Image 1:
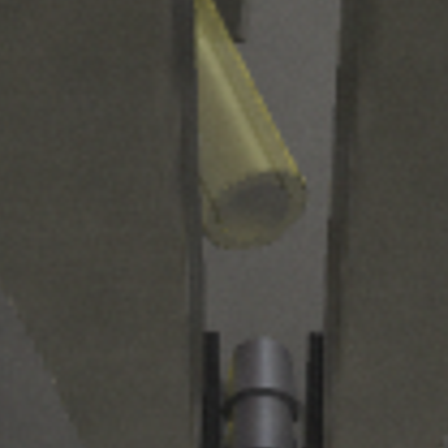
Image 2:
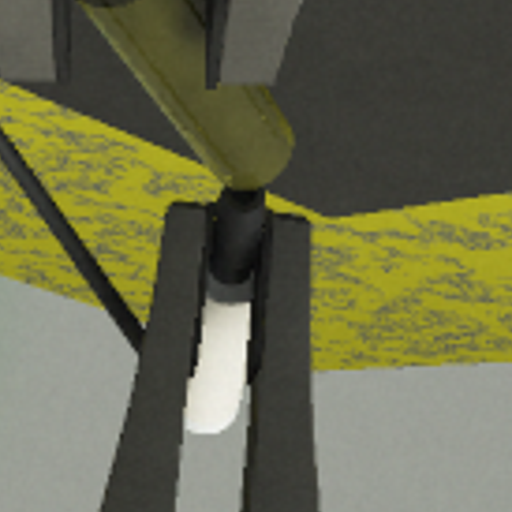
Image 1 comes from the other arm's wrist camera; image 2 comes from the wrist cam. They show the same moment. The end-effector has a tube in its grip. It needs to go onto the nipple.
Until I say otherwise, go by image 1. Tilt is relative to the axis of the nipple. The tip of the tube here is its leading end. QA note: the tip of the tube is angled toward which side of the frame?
Right

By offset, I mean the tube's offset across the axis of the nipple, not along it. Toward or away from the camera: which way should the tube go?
Away from the camera

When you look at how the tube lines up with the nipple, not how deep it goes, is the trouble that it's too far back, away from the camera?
No

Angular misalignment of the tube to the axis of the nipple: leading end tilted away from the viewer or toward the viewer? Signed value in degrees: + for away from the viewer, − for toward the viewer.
2
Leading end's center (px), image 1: (255, 211)
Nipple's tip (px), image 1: (261, 357)
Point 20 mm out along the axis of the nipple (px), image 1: (261, 217)
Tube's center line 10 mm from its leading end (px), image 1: (225, 148)
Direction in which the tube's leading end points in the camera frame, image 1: [0.34, 0.77, -0.53]
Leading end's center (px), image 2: (249, 146)
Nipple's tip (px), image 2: (244, 192)
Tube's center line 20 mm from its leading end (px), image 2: (204, 82)
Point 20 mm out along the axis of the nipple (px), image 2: (254, 135)
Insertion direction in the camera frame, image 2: [-0.01, 0.52, 0.85]
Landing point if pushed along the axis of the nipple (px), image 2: (239, 201)
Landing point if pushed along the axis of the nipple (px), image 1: (255, 348)
